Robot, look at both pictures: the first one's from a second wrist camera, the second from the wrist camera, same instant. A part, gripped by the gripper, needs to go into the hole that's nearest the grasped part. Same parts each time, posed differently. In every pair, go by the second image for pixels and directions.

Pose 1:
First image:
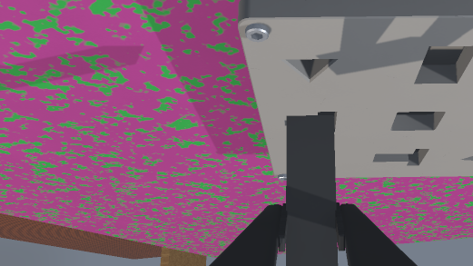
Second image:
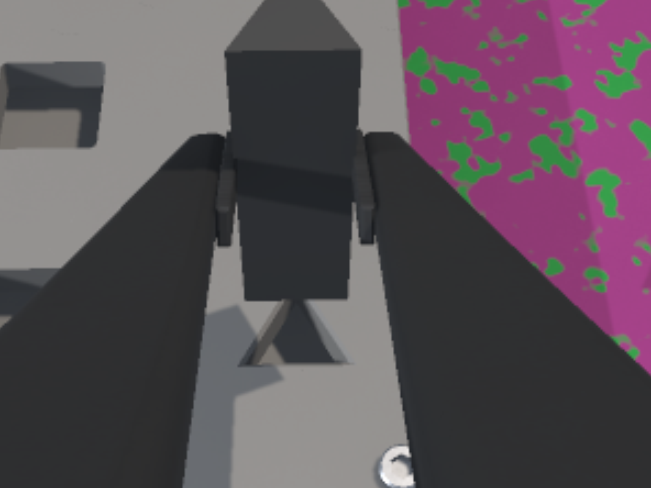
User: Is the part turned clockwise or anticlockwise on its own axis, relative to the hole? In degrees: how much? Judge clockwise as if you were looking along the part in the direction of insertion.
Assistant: 0°
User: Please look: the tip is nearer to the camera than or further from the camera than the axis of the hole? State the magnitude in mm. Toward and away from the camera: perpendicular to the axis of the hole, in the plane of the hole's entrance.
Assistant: 0.0 mm
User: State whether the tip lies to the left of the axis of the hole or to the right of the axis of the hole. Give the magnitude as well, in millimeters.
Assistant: 0.0 mm
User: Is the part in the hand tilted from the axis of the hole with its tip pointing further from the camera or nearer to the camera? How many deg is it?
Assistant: 0°
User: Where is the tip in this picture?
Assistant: [296, 273]
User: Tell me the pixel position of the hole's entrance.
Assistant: [296, 334]
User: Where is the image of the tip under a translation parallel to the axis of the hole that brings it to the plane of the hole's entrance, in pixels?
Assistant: [296, 334]
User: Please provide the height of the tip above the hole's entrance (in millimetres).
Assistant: 19.2 mm

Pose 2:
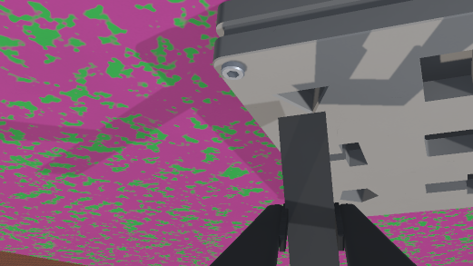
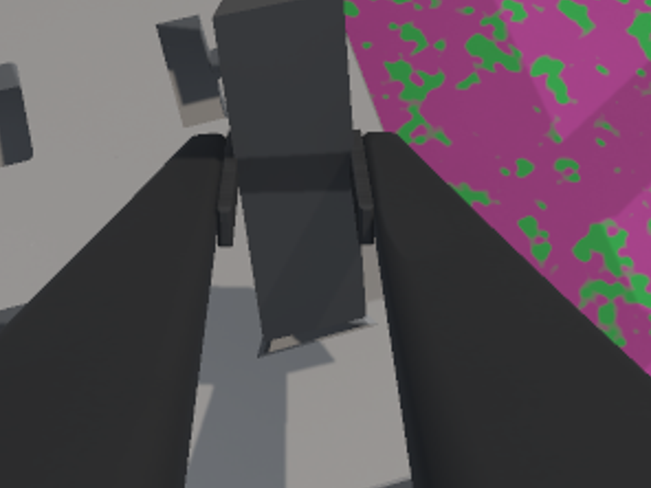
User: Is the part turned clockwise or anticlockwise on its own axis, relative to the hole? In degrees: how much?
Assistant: clockwise, 2°
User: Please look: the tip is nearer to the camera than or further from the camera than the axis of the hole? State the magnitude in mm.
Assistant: nearer, 3.1 mm
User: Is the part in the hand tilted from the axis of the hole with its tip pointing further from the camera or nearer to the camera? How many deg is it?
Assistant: nearer, 17°
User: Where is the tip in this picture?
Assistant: [308, 306]
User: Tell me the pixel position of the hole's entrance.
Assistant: [307, 307]
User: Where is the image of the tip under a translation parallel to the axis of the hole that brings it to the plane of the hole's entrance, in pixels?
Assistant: [307, 328]
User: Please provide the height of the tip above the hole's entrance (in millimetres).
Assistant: 8.3 mm

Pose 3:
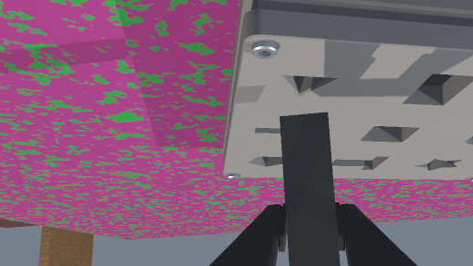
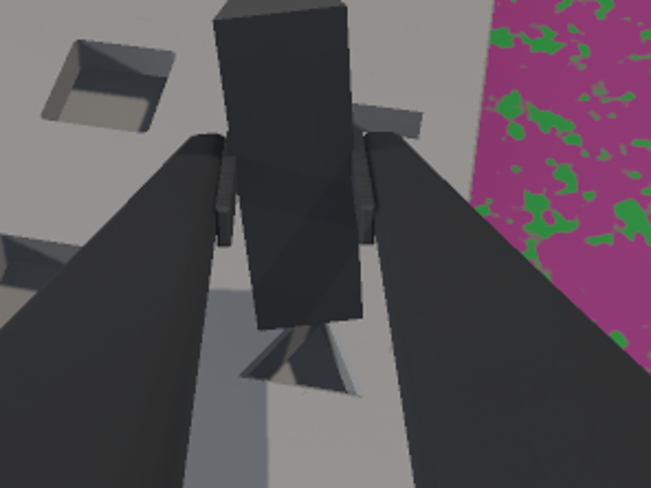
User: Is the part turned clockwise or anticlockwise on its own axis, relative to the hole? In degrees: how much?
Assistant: anticlockwise, 17°
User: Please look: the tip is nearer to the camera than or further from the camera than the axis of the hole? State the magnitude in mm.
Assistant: further, 2.9 mm
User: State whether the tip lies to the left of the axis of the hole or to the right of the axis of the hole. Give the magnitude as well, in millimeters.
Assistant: right, 0.3 mm
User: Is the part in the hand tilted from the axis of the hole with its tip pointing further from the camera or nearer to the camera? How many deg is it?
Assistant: nearer, 6°
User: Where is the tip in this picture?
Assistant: [307, 300]
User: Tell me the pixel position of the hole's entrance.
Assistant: [307, 354]
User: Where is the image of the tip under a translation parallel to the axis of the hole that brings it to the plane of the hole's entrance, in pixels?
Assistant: [309, 336]
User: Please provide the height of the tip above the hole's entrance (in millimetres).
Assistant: 10.0 mm

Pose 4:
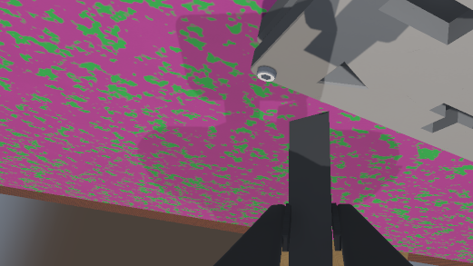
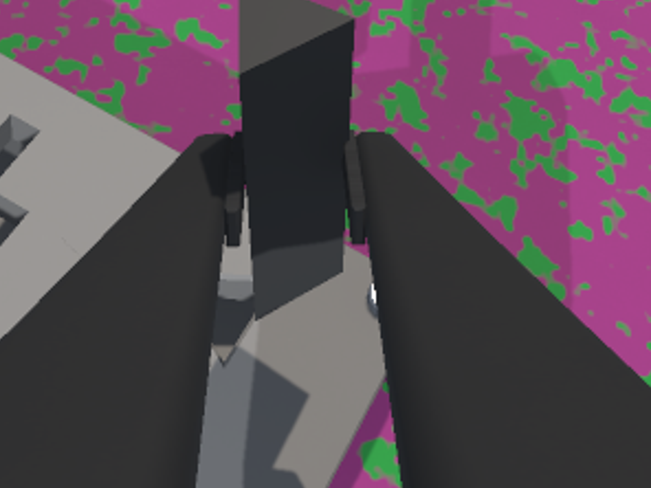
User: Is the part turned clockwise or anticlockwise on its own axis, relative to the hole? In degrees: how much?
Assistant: clockwise, 30°
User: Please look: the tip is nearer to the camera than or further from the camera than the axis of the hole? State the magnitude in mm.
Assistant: nearer, 2.2 mm
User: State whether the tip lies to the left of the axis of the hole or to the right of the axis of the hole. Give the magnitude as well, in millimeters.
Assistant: right, 7.4 mm
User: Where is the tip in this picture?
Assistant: [284, 274]
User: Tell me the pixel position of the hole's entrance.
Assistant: [224, 304]
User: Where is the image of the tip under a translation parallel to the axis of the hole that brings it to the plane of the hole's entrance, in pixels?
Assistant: [266, 330]
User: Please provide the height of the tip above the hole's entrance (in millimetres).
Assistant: 18.8 mm
